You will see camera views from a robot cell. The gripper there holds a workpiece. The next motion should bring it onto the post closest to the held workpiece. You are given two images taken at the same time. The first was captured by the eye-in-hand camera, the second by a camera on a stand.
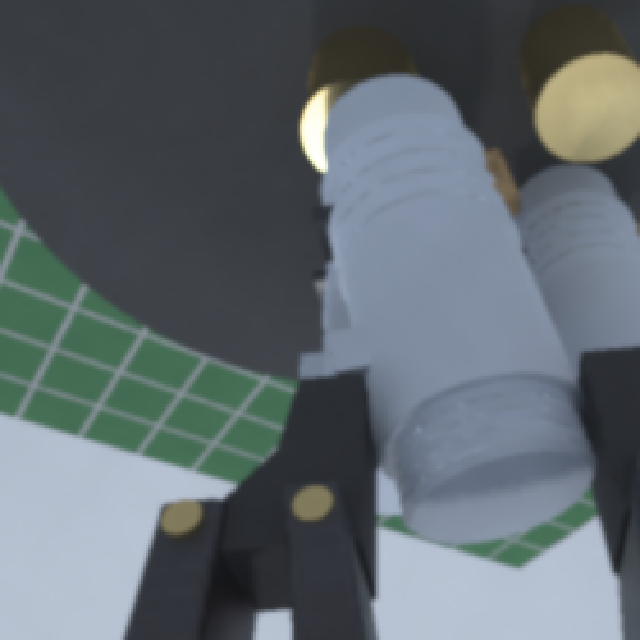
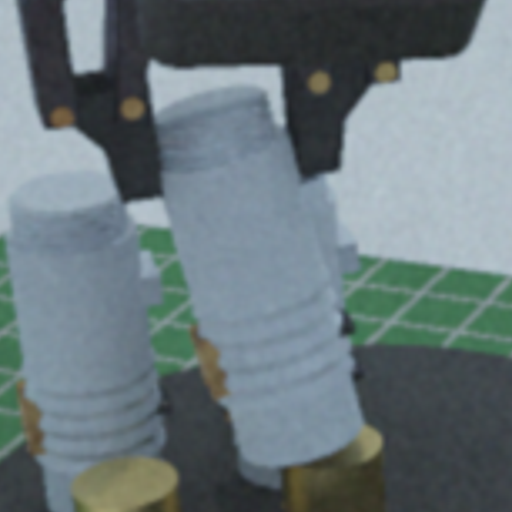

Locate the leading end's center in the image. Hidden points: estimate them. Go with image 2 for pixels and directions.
[302, 438]
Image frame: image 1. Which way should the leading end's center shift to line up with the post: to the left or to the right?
Left
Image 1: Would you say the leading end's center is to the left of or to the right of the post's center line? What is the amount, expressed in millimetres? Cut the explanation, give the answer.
Right, 6.2 mm
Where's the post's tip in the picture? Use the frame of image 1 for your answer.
[361, 134]
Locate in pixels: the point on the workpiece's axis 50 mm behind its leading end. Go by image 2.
[246, 241]
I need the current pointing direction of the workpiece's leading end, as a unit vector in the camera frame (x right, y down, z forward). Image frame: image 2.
[0.23, 0.89, 0.38]
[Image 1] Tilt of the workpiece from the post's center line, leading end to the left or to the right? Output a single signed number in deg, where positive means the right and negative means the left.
-10
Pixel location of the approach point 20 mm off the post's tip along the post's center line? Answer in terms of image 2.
[323, 368]
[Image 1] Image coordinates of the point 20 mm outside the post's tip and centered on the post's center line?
[360, 188]
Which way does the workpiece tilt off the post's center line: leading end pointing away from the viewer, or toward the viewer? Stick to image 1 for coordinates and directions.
Toward
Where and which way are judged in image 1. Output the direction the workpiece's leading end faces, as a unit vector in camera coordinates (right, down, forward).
[-0.24, -0.75, 0.62]
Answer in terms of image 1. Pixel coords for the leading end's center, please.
[392, 138]
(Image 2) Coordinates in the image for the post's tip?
[329, 444]
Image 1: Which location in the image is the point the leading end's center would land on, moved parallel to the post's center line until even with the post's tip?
[391, 131]
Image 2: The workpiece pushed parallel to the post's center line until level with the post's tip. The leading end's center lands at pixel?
[303, 449]
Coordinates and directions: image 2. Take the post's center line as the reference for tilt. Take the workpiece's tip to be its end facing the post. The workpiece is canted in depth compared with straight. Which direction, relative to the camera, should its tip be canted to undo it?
Away from the camera
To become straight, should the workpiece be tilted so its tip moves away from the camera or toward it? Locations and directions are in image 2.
It should be tilted so its tip moves away from the camera.
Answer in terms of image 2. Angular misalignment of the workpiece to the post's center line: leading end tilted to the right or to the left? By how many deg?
Right, 10°
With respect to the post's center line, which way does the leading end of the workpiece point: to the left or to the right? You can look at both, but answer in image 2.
Right
